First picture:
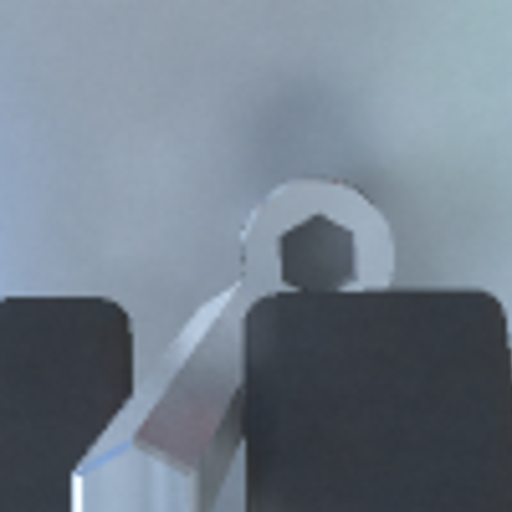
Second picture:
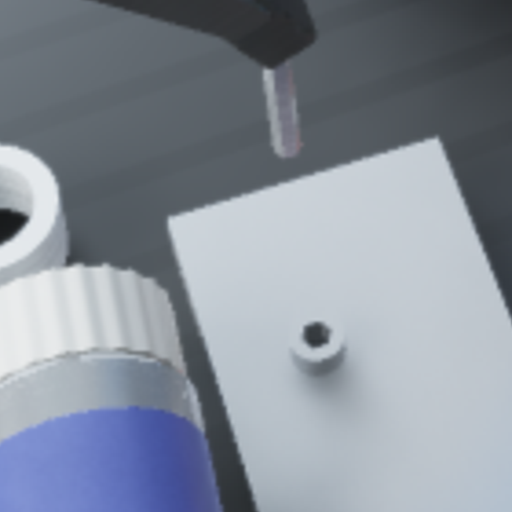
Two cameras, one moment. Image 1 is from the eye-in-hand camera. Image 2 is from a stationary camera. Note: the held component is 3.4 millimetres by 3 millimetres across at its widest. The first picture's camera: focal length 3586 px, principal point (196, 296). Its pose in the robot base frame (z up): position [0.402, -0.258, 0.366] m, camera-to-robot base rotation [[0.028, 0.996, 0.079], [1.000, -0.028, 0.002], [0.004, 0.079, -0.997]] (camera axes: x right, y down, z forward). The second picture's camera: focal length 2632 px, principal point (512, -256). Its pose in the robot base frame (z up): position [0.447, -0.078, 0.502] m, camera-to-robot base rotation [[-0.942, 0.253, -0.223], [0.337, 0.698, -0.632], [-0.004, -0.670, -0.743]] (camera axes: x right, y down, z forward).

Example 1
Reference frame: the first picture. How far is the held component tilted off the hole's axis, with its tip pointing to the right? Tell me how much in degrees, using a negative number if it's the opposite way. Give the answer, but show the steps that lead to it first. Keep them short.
Tip at (241, 327)
50 mm back along its center line: (139, 500)
If it were straight, that would be at (275, 508)
The difference has a component of 136.6 px to the left
At about 41.31 px/mm, that's 136.6 / 41.31 = 3.3 mm
Its back end leans asin(3.3 / 50) = 4° that way, so its tip points to the right
=> +4

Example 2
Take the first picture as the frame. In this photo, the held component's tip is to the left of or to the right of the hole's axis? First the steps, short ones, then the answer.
Tip at (241, 327), hole at (318, 257)
Gap along the axis ≈ 37.9 mm
Pushed straight in, it lands at (228, 259)
Its miss has a component of 90.8 px to the left
Scale that way ≈ 20.57 px/mm
Offset = 90.8 / 20.57 = 4.4 mm
=> Left
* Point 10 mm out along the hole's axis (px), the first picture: (327, 272)
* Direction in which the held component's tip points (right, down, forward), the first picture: [0.06, -0.08, 1.00]
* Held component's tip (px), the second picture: (287, 148)
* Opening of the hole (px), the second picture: (316, 334)
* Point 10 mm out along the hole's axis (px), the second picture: (312, 295)
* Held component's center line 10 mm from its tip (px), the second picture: (280, 97)
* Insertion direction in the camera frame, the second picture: [0.00, 0.67, 0.74]
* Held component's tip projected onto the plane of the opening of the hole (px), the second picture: (307, 306)

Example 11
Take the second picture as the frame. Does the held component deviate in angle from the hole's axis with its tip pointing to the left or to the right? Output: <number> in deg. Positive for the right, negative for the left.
0
